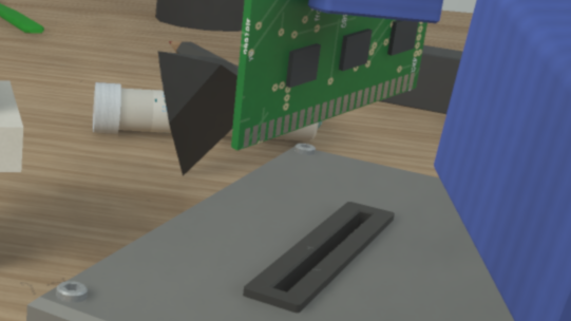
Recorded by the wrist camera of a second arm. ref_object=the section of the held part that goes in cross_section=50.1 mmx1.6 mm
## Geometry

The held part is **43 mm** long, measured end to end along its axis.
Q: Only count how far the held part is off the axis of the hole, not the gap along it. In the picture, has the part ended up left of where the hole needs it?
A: Yes
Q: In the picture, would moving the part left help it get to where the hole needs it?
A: No
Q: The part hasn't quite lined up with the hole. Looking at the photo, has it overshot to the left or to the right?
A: It has overshot to the left.
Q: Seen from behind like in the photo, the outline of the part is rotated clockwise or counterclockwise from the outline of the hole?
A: clockwise
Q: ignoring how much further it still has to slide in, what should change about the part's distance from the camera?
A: make it farther
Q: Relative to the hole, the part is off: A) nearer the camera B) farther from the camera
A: A
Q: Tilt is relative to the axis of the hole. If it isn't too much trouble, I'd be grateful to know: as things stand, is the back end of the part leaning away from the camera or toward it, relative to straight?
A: Toward
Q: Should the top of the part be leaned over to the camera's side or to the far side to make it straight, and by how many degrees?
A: To the far side, 10 degrees.
